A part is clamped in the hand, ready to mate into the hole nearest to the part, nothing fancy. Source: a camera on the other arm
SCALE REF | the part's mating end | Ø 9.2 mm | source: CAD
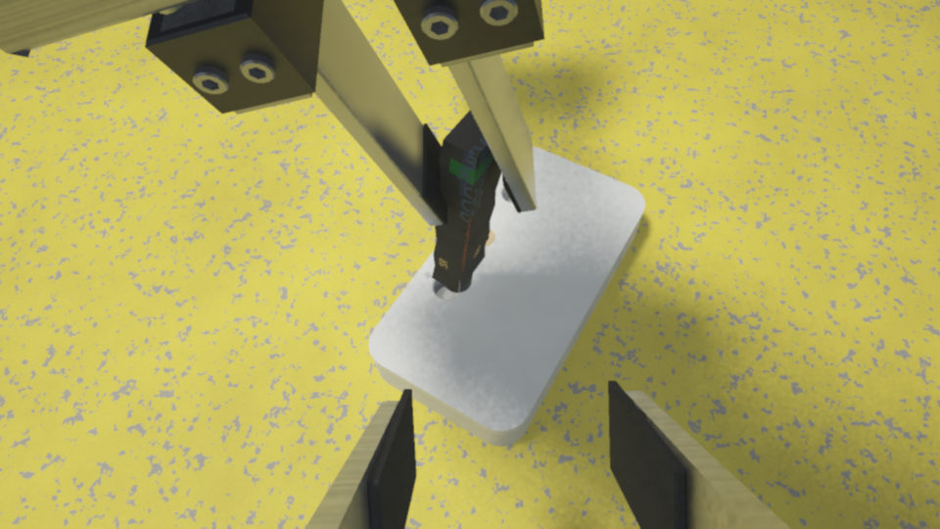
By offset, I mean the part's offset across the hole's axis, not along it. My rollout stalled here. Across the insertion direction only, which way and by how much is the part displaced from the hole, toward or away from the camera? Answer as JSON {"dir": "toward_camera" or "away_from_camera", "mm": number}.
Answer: {"dir": "toward_camera", "mm": 5.1}
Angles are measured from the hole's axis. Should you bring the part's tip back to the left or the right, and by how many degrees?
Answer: The right, 7°
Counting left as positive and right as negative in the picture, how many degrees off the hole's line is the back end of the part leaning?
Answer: -7°
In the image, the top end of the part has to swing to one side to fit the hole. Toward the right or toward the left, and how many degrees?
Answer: Toward the left, 7°
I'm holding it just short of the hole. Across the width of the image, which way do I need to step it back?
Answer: To the left.
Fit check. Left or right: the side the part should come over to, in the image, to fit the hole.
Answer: Left
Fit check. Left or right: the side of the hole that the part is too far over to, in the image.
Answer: Right
